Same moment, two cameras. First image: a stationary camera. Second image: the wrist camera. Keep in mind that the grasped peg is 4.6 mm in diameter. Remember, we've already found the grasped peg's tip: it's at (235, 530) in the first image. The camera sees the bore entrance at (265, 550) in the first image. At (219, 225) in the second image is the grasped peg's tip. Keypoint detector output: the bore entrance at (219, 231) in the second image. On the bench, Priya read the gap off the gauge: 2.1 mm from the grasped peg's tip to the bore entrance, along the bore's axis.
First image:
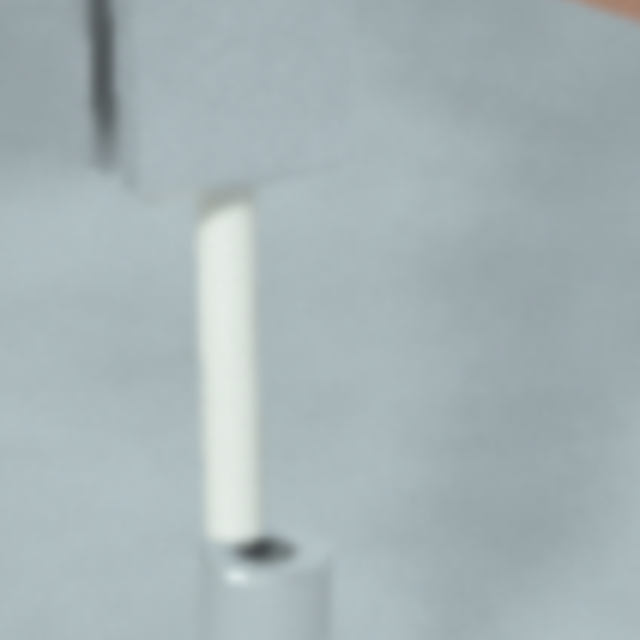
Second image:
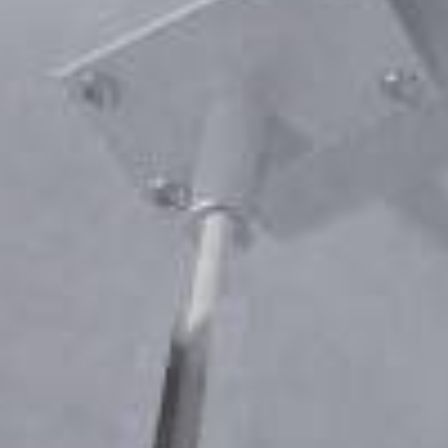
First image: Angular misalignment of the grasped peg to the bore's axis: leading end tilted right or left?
right

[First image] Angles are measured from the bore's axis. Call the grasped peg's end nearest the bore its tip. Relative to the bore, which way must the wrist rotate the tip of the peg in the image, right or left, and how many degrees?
Left, 2 degrees

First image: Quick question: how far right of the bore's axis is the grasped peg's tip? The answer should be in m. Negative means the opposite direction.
-0.0025

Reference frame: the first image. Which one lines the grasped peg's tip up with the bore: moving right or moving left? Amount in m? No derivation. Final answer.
right, 0.0025 m

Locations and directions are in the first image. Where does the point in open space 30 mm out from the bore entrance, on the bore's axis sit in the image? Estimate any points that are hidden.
(273, 192)

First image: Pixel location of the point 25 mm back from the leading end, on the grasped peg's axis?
(226, 229)

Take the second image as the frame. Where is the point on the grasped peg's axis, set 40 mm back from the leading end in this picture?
(194, 409)

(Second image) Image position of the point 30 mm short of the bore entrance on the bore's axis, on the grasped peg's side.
(194, 365)

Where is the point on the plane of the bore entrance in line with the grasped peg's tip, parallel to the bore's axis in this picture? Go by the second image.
(220, 217)

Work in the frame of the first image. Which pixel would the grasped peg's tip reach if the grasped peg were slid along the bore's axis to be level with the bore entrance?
(234, 554)
